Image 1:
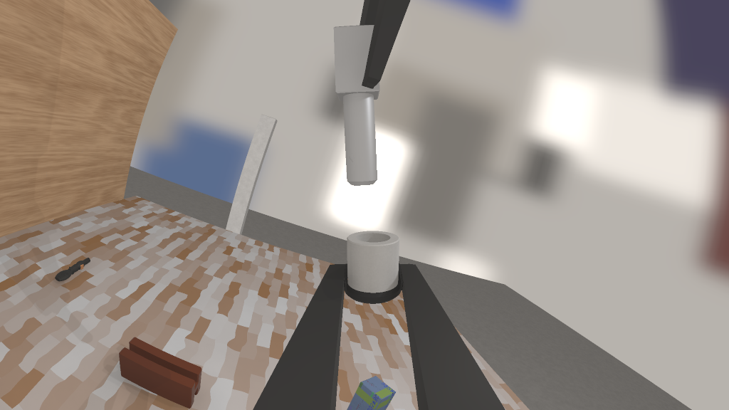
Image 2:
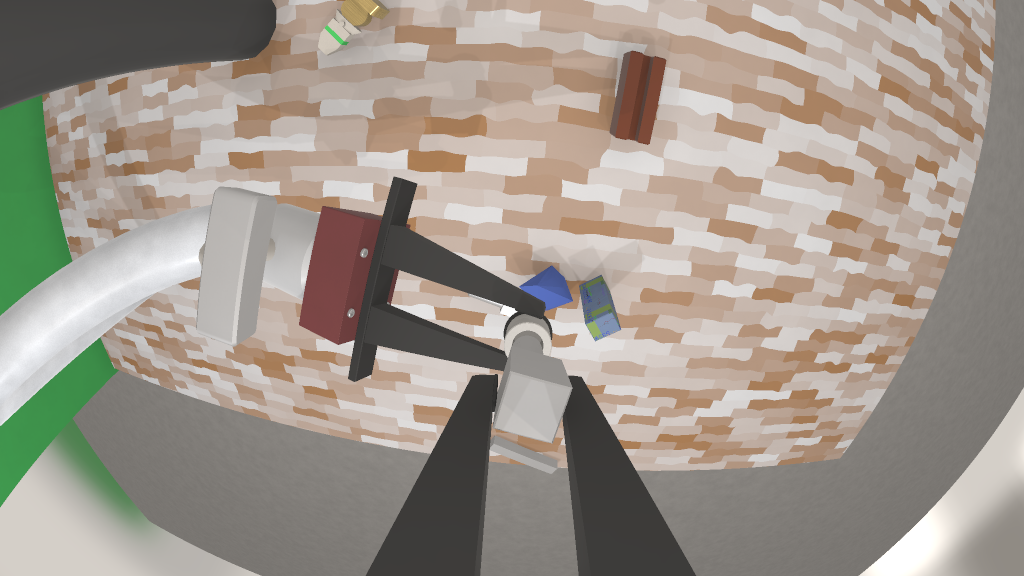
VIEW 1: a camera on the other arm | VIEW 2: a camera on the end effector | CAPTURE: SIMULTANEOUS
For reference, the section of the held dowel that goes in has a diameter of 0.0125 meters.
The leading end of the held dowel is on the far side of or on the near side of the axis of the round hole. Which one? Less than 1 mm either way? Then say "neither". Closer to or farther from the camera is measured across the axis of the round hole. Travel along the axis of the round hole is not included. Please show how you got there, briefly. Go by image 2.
Image 2: tip at [526, 349], round hole at [527, 345]
Image 1: tip at [362, 184], round hole at [373, 237]
Let g be the gap along the axis, d the offset away from image 2's camera, and s the offset to the right in image 2
s ≈ -0.4 mm
In image 2 it looks 1.5 mm out along the axis: 0.27 g + 0.96 d = 1.5
In image 1 it looks 21.4 mm out along the axis: 0.96 g + 0.08 d + 0.26 s = 21.4
Solving: g = 22.8 mm, d = -4.9 mm
Final answer: near side
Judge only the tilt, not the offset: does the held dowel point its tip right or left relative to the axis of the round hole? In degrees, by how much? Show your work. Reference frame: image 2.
Tip at [526, 349]
50 mm back along its center line: [530, 390]
If it were straight, that would be at [525, 396]
The difference has a component of 5.0 px right
At about 3.38 px/mm, that's 5.0 / 3.38 = 1.5 mm
Its tail end leans asin(1.5 / 50) = 2° that way, so its tip points left
Final answer: 2 deg left
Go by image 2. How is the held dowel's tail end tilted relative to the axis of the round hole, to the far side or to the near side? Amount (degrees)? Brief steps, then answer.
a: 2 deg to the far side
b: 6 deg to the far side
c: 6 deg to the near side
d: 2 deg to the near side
If it were straight, the held dowel would be seen about 16° from end-on
It's seen about 14° from end-on
Its tail end leans 16 - 14 = 2° to the near side, so its tip points to the far side
Final answer: d
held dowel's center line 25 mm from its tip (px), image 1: [359, 123]
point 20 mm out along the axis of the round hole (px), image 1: [373, 190]
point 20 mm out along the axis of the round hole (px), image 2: [527, 358]
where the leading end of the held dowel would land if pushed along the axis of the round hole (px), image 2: [527, 335]
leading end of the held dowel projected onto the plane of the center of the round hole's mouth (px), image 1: [362, 238]
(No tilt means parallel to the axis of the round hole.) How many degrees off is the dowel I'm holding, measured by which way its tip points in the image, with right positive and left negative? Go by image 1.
3°
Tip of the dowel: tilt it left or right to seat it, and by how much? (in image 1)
Left by 3°
